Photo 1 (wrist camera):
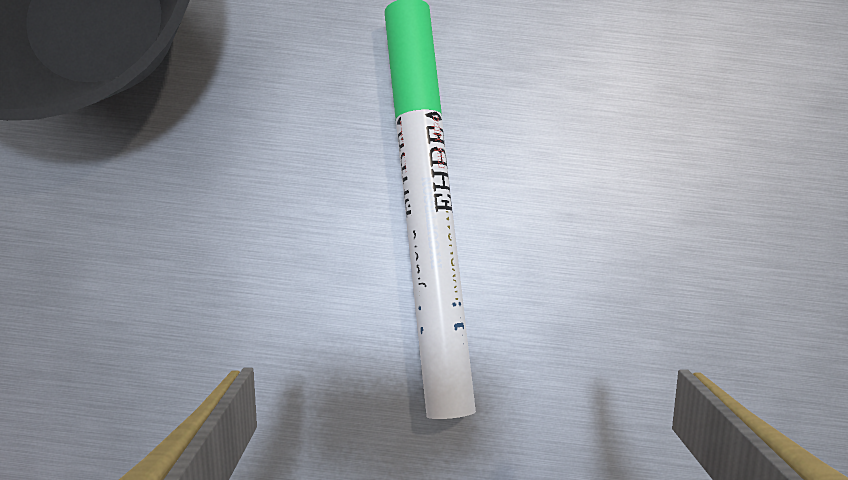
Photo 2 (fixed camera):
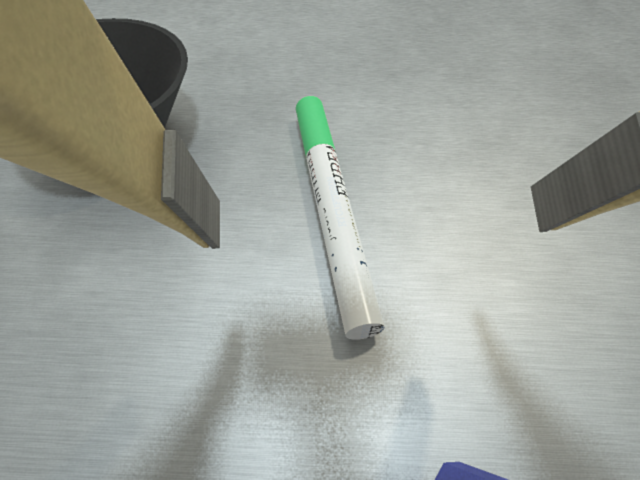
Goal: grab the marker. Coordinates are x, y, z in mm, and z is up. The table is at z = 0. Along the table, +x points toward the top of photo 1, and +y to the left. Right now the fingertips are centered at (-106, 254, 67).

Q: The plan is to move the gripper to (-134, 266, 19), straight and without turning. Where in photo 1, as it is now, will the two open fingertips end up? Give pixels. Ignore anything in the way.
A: (256, 473) and (569, 475)

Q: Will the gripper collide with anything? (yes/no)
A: no
